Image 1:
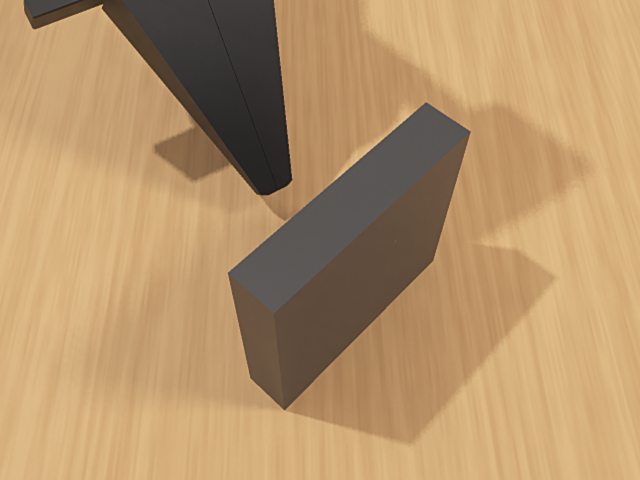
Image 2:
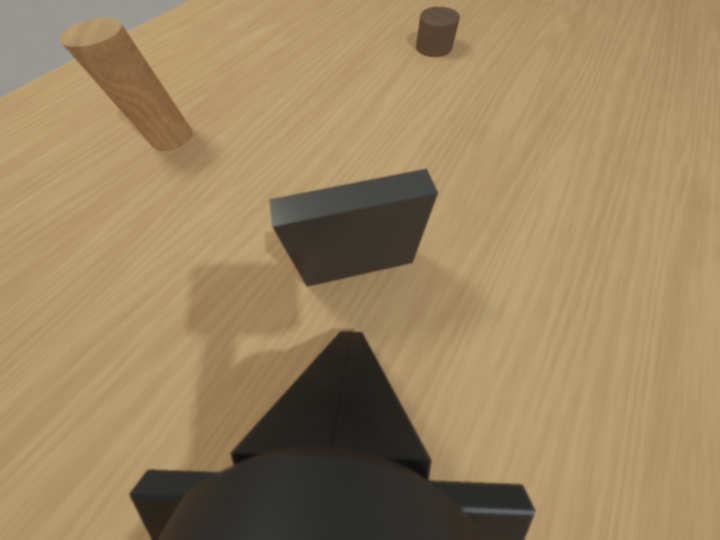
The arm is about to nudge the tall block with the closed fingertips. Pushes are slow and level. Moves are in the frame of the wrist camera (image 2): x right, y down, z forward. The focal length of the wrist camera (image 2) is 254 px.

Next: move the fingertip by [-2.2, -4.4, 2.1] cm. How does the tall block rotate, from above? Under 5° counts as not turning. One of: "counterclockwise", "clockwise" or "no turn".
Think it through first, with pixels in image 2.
The push goes from [351, 334] to [316, 254].
In image 2, it goes mostly up.
The center of mass is at [356, 237]. Projected to the push's height, it's at [357, 257].
The push's line passes left of the center of mass.
Pushing up, left of the center of mass, turns it clockwise.
Answer: clockwise
